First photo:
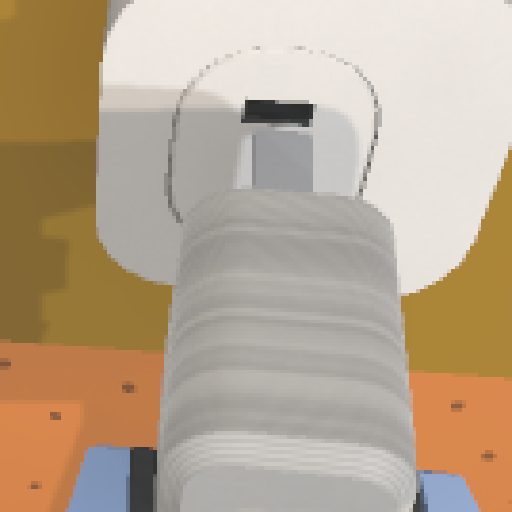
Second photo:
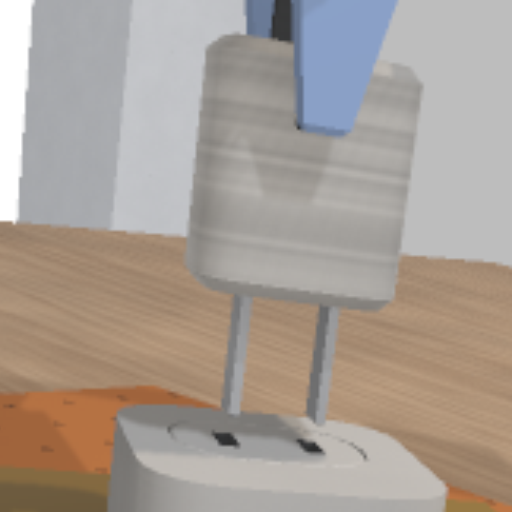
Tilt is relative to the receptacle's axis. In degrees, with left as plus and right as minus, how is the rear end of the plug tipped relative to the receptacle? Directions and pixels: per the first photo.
+2°
